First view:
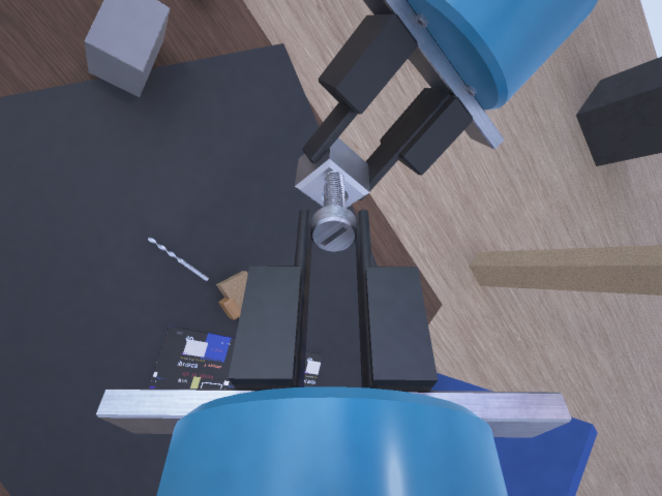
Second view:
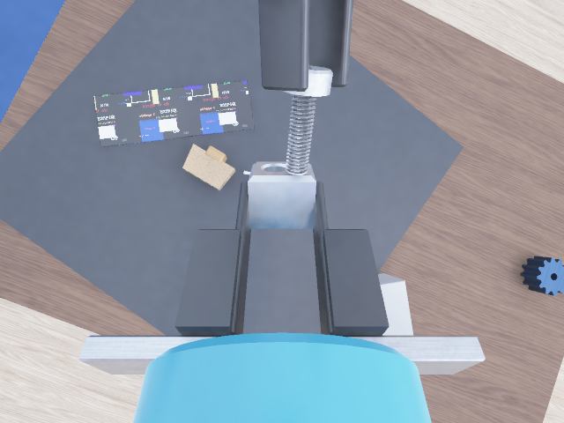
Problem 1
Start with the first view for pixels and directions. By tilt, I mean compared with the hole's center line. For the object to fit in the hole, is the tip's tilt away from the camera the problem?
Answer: Yes
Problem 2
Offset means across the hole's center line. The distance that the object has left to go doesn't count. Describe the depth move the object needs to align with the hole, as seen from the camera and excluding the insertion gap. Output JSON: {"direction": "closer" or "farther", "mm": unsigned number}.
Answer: {"direction": "farther", "mm": 10.4}
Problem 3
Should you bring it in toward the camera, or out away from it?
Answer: Out away from it
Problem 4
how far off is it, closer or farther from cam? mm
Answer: closer, 10.4 mm
